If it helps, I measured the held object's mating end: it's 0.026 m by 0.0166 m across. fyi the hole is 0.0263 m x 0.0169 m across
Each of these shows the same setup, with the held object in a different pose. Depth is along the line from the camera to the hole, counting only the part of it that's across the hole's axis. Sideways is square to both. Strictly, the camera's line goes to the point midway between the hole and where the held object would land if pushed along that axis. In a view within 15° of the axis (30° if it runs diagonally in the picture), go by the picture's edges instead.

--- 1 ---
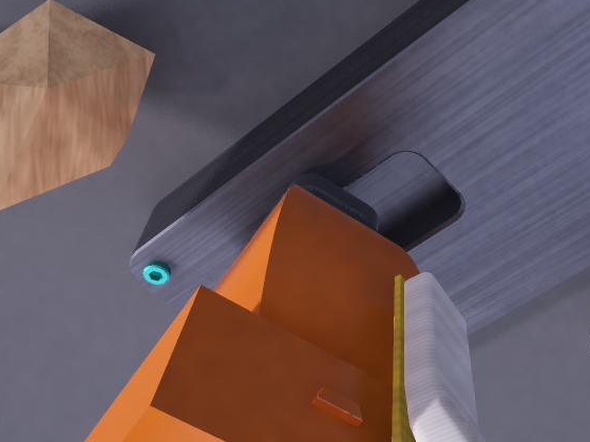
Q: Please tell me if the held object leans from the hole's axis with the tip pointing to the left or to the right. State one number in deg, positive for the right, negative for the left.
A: +2
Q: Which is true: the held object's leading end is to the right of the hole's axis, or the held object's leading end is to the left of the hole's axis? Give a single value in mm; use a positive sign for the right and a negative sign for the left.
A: -13
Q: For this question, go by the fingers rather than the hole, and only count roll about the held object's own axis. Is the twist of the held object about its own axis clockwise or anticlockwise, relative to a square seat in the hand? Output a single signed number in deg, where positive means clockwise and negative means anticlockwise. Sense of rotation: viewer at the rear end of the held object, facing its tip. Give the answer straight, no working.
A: -23
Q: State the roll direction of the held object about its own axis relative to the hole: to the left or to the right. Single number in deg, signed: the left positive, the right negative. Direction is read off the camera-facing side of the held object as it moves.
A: +15
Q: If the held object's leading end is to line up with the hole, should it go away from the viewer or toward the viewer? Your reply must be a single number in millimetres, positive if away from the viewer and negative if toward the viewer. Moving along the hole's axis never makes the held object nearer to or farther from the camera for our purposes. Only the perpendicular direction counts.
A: -5
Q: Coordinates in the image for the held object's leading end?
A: (305, 239)
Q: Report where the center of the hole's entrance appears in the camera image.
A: (381, 217)
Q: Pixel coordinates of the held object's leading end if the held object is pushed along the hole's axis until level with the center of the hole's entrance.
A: (306, 233)

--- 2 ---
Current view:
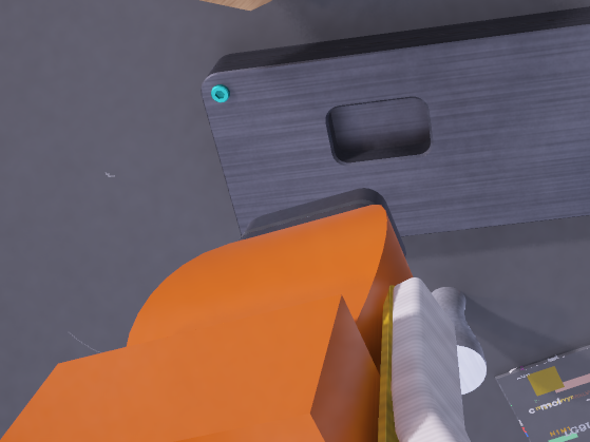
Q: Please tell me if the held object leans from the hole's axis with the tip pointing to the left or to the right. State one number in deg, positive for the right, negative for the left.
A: +5
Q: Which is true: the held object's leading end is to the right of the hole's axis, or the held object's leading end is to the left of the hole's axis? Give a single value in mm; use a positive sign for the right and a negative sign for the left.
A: -8
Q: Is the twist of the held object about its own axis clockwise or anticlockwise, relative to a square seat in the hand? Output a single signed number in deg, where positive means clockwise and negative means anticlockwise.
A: +11
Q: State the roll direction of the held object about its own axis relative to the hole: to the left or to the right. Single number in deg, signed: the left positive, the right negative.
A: +12
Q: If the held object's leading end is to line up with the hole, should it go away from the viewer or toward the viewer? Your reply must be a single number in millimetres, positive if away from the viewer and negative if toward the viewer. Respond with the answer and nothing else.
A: +10
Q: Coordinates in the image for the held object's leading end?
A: (327, 239)
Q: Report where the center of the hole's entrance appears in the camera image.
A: (379, 132)
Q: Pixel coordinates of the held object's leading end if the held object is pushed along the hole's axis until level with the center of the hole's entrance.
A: (351, 96)

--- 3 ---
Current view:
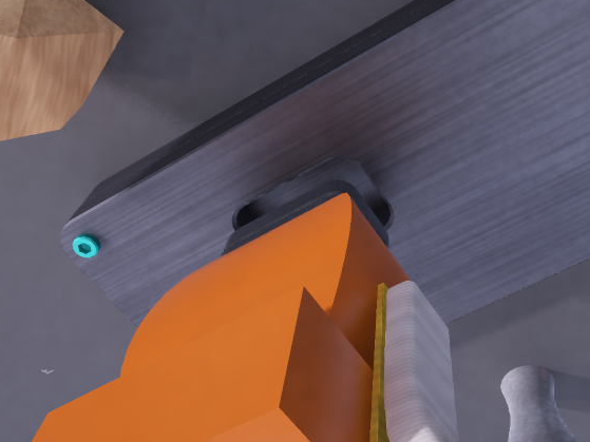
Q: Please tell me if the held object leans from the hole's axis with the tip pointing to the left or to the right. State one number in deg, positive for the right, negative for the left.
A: 0
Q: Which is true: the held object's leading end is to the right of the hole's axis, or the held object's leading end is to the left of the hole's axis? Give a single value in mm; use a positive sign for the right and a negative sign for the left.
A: 0
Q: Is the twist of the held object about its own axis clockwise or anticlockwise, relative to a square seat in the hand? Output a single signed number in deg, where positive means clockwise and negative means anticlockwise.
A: 0
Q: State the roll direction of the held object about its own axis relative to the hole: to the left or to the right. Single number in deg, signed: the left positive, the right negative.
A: 0
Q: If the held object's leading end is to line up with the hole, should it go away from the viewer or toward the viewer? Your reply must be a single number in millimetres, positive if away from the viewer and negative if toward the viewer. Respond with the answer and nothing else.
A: 0
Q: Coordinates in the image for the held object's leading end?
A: (308, 238)
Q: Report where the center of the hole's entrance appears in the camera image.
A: (312, 219)
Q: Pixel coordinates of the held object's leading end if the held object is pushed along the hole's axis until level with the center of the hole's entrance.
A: (312, 219)

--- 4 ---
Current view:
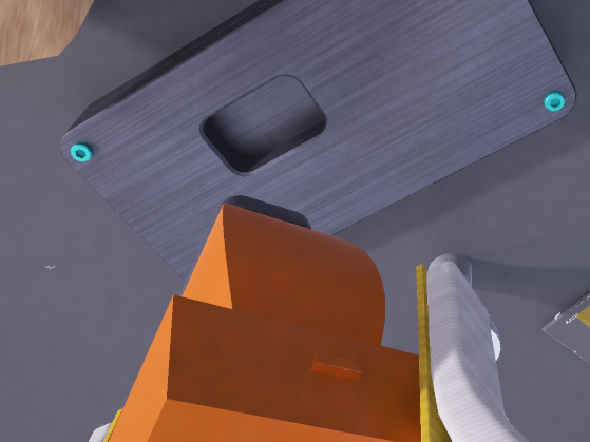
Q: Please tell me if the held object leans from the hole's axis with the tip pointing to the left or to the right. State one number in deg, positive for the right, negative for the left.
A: -10
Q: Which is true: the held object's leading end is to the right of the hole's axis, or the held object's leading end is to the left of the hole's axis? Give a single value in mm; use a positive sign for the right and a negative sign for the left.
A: +3
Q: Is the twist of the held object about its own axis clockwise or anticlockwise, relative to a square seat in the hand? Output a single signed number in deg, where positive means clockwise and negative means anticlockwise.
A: -31
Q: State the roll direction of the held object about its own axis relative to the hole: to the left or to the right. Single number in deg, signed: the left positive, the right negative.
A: +32
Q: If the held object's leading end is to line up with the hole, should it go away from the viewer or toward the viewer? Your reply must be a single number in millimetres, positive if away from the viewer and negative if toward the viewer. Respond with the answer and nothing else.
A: -3
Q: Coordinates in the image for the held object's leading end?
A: (243, 264)
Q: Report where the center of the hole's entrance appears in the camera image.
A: (264, 127)
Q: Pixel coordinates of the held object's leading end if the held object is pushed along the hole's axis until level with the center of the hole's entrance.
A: (275, 142)

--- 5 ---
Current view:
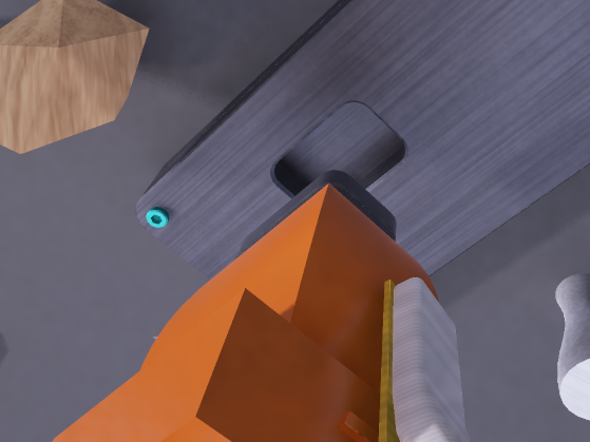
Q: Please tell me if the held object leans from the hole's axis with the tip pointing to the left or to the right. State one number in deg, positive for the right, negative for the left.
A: 0
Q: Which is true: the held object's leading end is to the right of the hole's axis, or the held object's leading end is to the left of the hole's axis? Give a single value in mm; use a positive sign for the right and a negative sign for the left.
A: 0
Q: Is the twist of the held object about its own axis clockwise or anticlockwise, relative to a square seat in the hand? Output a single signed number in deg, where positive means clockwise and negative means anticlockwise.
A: -13
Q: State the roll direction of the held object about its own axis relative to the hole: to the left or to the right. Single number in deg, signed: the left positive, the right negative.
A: 0
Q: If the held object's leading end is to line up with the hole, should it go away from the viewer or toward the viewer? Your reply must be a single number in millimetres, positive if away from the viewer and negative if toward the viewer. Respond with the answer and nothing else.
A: 0
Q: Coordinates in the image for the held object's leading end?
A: (319, 232)
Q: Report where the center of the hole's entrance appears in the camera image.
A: (338, 163)
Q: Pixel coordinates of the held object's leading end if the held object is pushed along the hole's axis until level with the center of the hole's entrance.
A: (338, 162)

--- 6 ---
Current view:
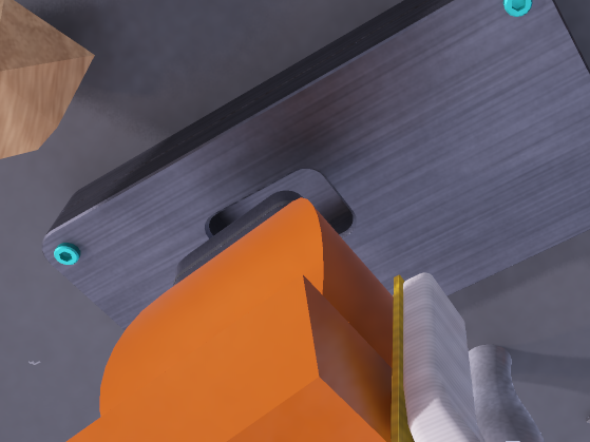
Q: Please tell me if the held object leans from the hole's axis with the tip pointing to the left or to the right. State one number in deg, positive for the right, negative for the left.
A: -9
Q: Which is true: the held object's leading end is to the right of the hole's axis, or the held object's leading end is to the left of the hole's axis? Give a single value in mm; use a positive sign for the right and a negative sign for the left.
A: -3
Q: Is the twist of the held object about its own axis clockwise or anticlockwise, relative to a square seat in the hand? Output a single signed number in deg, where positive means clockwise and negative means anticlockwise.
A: -2
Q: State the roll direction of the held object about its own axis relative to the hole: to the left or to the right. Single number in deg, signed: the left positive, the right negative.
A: +2
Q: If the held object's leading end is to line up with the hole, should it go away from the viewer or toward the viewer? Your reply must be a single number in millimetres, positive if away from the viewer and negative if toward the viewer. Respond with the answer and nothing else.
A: +3
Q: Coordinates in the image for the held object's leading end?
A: (258, 254)
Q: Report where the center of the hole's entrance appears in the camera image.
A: (280, 225)
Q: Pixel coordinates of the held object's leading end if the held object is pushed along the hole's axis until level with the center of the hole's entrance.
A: (268, 208)

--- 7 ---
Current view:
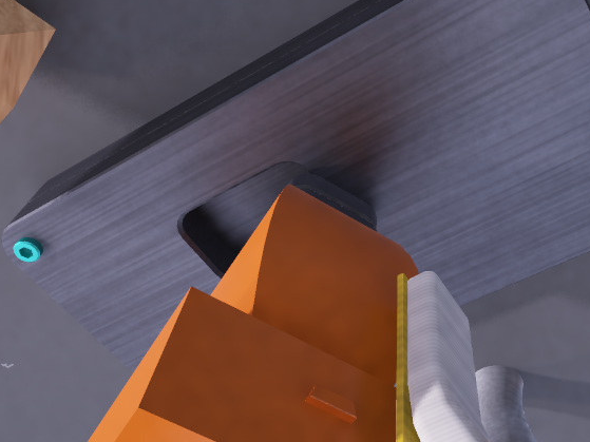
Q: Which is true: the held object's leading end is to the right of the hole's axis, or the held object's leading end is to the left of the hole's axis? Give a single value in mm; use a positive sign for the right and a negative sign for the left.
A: +8
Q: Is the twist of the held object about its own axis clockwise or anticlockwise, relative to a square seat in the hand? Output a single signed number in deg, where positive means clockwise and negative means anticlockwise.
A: -26
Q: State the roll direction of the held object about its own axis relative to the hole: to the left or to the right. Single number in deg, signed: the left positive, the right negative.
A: +26
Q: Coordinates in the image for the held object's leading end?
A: (305, 239)
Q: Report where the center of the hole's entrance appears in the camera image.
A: (261, 225)
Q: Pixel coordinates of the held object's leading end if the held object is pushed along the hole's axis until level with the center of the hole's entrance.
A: (305, 236)

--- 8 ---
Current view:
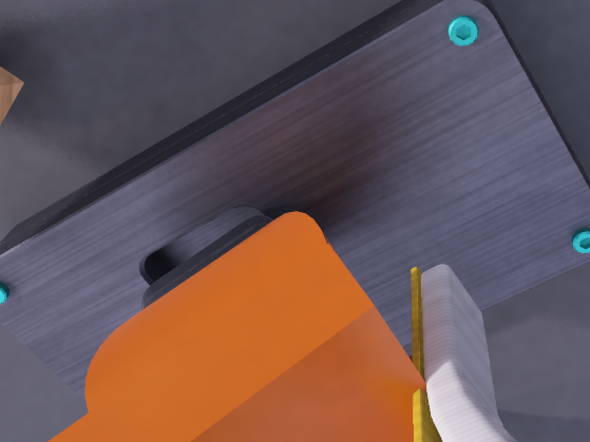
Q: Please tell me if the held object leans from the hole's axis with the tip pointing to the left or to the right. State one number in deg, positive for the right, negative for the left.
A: -16
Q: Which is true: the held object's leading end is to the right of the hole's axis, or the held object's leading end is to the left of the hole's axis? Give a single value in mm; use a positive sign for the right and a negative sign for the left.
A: +2
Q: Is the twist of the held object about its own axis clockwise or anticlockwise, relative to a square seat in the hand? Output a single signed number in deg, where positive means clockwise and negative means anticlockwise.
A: +4
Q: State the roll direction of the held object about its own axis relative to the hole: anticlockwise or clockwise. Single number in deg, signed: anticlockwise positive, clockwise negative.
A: -4
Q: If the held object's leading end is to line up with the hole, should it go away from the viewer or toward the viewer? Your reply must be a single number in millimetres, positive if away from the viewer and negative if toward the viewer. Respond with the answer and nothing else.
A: +1
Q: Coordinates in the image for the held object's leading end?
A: (226, 283)
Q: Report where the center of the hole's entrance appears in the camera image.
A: (219, 266)
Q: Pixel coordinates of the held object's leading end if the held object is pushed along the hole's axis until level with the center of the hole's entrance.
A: (233, 264)
